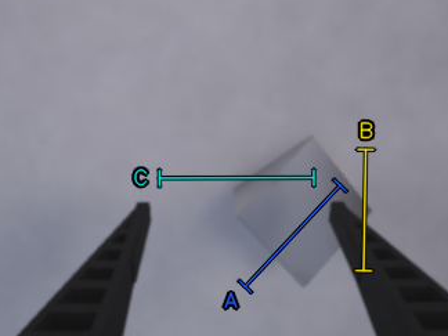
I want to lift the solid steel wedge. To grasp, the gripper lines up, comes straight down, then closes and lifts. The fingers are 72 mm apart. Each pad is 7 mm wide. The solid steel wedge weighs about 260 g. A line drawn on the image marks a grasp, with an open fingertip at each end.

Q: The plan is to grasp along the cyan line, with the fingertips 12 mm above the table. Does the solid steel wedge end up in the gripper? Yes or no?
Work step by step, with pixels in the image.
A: Open fingertips: (159, 178) and (313, 177)
Way in: clear.
The fingers overlap it by 4 mm from their tips.
They meet a corner or a slope.
That's too steep for friction to hold.
Answer: No
